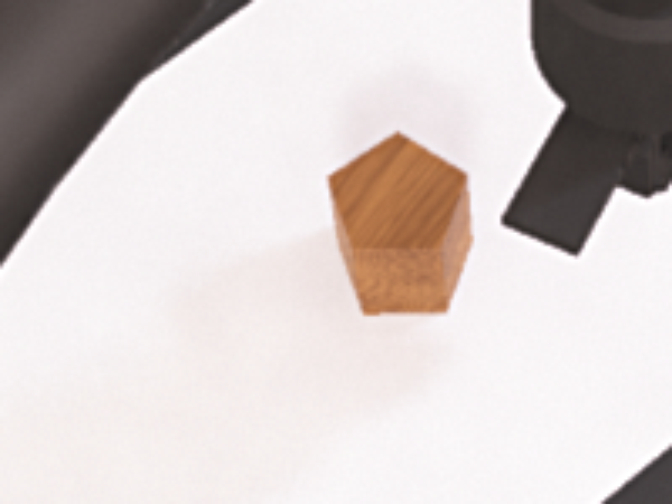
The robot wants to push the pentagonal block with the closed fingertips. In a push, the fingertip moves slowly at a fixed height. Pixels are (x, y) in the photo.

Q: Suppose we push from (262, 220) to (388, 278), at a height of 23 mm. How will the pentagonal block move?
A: It slides, and turns counterclockwise by about 35° (seen from above).
